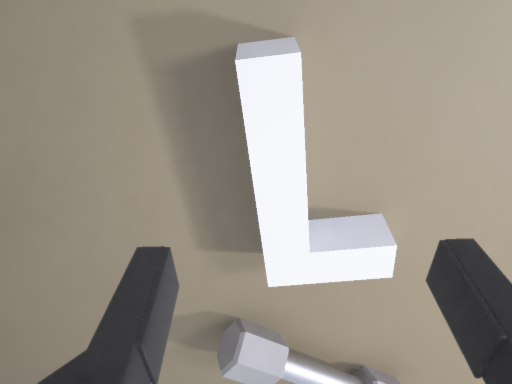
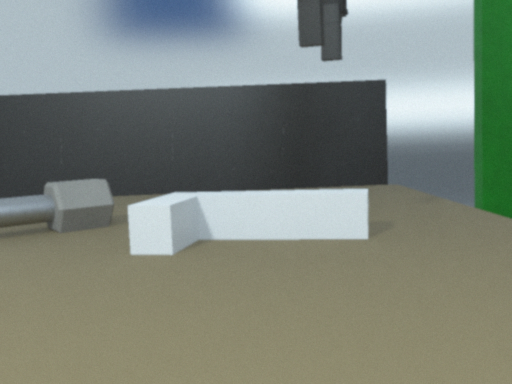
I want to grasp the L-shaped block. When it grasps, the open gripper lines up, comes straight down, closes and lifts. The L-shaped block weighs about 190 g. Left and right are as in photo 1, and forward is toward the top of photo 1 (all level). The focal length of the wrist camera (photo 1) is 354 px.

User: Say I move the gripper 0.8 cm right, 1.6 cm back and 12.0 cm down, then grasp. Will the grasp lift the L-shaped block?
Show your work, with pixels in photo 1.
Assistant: Open fingertips: (231, 130) and (351, 126)
Their height above the table: 1.3 cm
Way in: clear.
The fingers overlap it by 2.0 cm from their tips.
Width at the pads: 2.9 cm
Once gripped, the pads press on it head-on.
Weight: about 190 g
Center of mass: (299, 199), 5.0 cm horizontally from the middle of where it's gripped
The pads can hold that.
Answer: Yes

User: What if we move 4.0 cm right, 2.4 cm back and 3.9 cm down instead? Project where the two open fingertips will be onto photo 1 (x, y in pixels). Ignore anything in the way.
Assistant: (301, 235) and (474, 231)

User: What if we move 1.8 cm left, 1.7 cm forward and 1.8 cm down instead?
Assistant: (117, 178) and (359, 171)

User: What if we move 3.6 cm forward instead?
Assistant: (152, 145) and (481, 135)

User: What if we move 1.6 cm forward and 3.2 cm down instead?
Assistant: (187, 156) and (404, 150)

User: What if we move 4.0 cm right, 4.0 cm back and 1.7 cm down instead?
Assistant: (305, 308) and (491, 304)

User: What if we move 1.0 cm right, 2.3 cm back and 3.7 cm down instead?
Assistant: (227, 237) and (402, 233)
